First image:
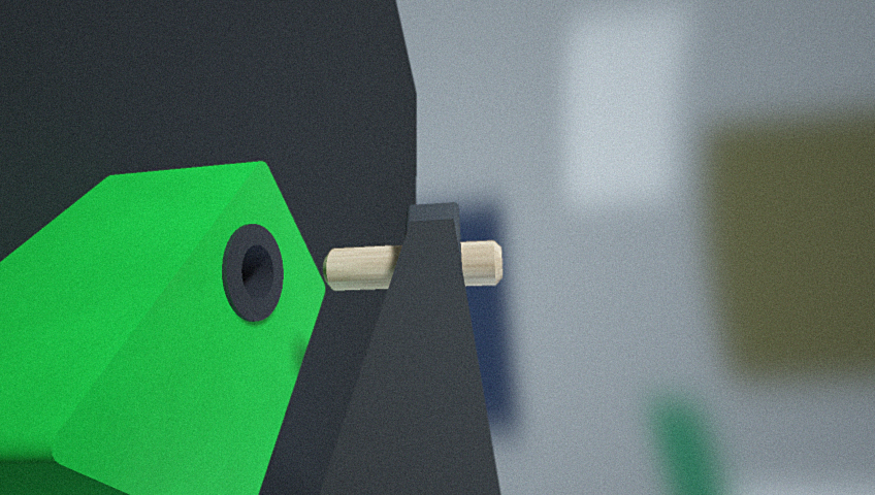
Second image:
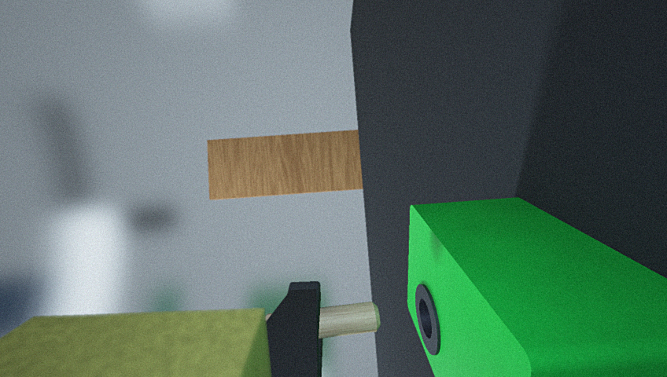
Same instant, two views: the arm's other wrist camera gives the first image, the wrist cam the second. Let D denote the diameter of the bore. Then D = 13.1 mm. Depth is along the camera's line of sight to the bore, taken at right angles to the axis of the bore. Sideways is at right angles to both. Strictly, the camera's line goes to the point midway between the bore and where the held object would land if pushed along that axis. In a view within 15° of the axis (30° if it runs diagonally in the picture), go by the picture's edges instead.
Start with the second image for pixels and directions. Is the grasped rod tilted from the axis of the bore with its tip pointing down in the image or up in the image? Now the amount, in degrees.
up, 2.2°

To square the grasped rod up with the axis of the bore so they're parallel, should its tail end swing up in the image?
yes
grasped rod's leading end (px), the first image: (329, 269)
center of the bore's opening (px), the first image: (258, 272)
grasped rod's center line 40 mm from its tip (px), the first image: (498, 262)
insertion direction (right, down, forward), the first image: [-0.99, 0.06, 0.10]
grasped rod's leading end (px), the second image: (378, 315)
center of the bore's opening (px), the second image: (425, 318)
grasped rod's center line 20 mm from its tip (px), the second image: (322, 322)
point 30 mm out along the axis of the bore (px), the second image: (341, 324)
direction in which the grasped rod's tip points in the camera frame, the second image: [0.99, -0.10, 0.05]
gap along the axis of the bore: 17 mm
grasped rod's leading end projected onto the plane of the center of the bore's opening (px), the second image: (424, 312)
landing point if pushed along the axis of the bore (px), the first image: (263, 273)

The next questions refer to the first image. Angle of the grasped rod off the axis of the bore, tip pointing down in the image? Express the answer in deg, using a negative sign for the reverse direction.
-1.0

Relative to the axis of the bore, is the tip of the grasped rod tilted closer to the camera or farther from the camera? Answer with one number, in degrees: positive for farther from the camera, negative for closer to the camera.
2.2
